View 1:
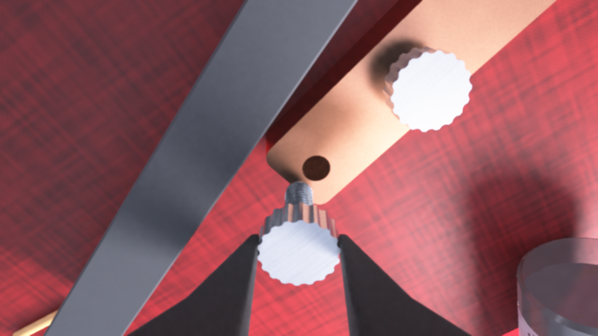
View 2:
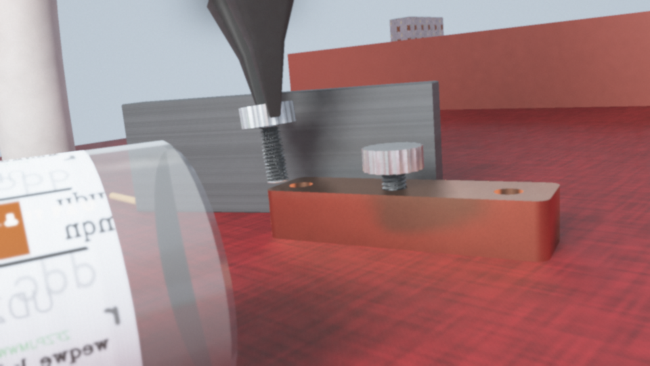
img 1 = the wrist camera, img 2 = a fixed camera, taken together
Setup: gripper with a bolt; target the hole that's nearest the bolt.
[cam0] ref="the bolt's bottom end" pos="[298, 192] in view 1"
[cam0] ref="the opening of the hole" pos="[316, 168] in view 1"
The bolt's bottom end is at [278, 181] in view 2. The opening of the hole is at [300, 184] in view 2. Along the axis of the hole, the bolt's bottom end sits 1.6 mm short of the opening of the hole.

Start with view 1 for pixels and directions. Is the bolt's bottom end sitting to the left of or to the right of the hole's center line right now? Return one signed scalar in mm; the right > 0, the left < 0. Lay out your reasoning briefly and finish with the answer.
Tip at [298, 192], hole at [316, 168]
Gap along the axis ≈ 1.6 mm
Pushed straight in, it lands at [298, 190]
Its miss has a component of 21.9 px to the left
Scale that way ≈ 2.76 px/mm
Offset = 21.9 / 2.76 = 7.9 mm
Answer: -7.9
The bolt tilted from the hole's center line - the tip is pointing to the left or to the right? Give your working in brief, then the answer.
Tip at [298, 192]
30 mm back along its center line: [298, 245]
If it were straight, that would be at [306, 241]
The difference has a component of 8.5 px to the left
At about 3.39 px/mm, that's 8.5 / 3.39 = 2.5 mm
Its tail end leans asin(2.5 / 30) = 5° that way, so its tip points to the right
Answer: right
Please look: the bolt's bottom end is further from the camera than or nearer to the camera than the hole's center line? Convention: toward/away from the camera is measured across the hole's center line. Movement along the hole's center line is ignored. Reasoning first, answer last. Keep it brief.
View 1: tip at [298, 192], hole at [316, 168]
View 2: tip at [278, 181], hole at [300, 184]
Let g be the gap along the axis, d the offset away from view 1's camera, and s the offset to the right in view 1
s ≈ -7.9 mm
In view 1 it looks 6.7 mm out along the axis: 0.44 g + 0.9 d + 0.06 s = 6.7
In view 2 it looks 2.4 mm out along the axis: 0.98 g - 0.07 d - 0.17 s = 2.4
Solving: g = 1.6 mm, d = 7.2 mm
Answer: further
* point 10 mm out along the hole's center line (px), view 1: [319, 181]
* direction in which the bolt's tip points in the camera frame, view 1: [0.00, -0.47, 0.88]
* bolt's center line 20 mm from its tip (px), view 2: [271, 136]
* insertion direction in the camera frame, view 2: [0.08, 0.98, 0.19]
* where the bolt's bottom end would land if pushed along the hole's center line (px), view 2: [278, 184]
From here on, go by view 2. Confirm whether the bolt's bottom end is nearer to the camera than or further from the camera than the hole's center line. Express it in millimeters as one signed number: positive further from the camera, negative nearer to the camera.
4.6
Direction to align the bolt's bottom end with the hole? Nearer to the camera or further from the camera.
nearer
